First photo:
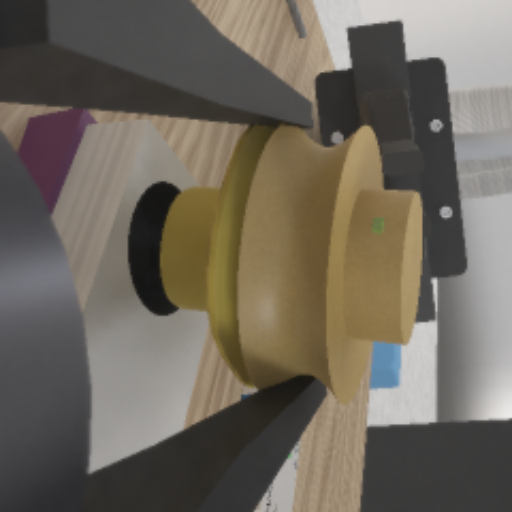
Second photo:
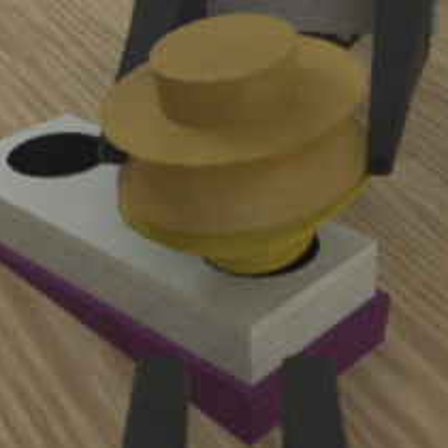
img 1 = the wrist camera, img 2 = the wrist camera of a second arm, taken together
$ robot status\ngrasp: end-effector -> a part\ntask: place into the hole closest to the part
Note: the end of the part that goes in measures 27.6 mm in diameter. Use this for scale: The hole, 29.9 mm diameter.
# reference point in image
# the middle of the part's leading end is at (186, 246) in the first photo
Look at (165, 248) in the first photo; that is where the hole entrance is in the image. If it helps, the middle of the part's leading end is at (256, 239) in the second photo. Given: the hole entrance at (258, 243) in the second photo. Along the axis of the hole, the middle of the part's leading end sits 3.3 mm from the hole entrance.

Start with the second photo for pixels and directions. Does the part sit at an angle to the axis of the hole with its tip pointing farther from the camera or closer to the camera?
farther
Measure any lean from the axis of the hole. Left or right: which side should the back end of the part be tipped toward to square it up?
Right
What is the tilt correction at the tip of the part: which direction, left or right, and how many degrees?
Left, 7°
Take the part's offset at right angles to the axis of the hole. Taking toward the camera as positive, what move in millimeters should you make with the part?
-3.2 mm
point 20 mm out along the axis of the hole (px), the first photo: (246, 246)
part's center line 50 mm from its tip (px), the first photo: (408, 267)
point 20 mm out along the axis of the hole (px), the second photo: (257, 170)
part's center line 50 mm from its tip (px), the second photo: (223, 49)
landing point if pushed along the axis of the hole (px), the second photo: (256, 251)
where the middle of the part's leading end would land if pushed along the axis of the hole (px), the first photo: (173, 247)
